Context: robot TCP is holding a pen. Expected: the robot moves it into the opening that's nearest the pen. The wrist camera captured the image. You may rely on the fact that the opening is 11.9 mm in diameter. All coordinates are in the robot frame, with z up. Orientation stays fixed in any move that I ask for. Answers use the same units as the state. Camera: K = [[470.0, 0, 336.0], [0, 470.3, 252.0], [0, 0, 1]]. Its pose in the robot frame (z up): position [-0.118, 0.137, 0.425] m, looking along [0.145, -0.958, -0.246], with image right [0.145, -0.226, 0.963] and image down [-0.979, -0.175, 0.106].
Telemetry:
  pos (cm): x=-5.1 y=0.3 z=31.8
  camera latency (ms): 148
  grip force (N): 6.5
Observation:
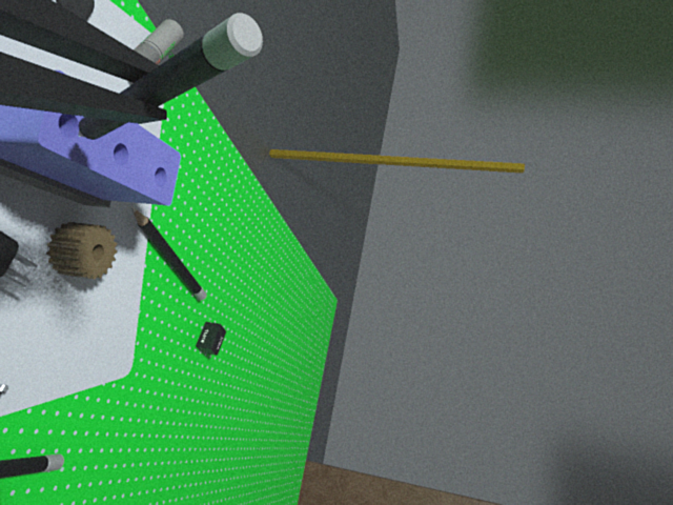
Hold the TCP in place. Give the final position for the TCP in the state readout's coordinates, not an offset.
x=-5.1 y=0.3 z=31.8
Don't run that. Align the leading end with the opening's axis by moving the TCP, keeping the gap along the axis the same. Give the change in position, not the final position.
x=0.4 y=0.1 z=0.0
